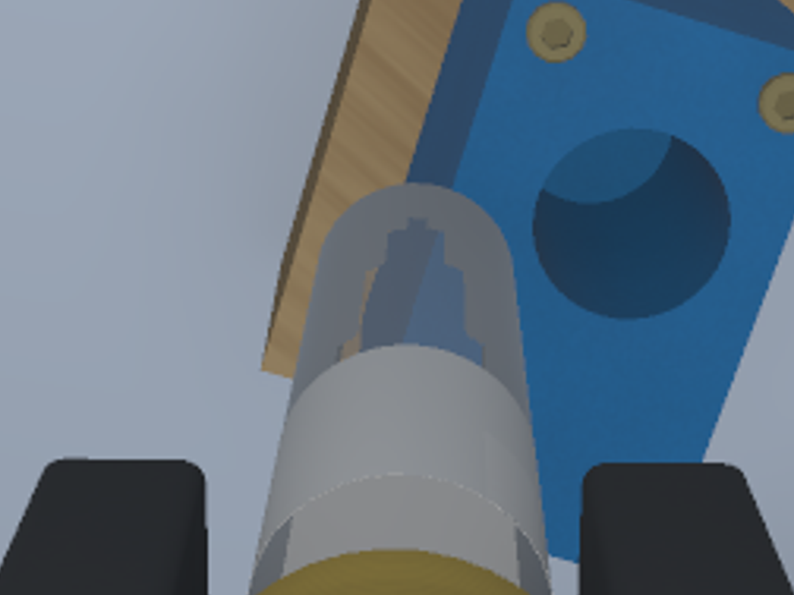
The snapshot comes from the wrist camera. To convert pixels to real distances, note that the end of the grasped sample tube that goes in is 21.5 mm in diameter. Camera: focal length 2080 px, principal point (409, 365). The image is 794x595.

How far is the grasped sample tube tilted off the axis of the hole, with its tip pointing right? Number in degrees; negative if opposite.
1
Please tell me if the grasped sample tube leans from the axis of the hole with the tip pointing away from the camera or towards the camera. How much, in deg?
1 deg away
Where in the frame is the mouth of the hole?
(631, 225)
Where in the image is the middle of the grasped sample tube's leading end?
(415, 276)
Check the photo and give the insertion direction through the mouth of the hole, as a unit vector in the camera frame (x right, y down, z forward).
[0.00, -0.33, 0.94]
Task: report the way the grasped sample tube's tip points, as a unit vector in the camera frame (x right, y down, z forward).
[0.01, -0.32, 0.95]
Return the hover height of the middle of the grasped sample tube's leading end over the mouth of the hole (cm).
0.76
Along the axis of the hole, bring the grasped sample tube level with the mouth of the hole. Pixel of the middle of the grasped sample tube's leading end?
(414, 257)
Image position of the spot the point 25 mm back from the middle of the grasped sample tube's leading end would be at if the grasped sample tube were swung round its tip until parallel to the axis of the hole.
(416, 350)
